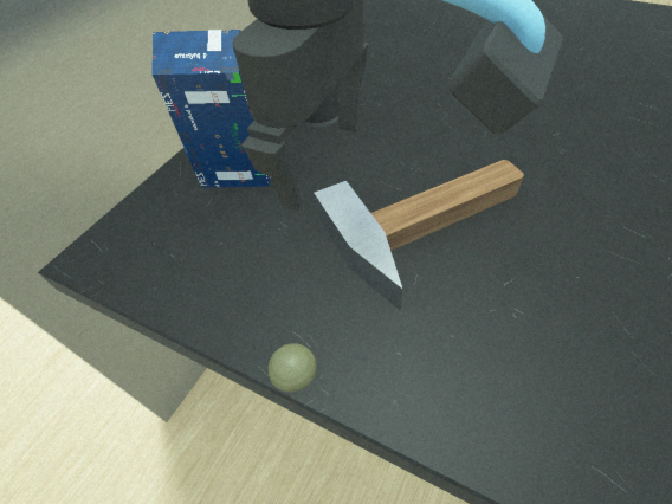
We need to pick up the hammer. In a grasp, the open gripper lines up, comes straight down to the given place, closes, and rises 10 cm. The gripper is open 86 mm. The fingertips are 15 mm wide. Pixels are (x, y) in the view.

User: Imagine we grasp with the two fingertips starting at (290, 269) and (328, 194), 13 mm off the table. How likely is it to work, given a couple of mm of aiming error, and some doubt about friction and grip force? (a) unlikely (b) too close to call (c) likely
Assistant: a
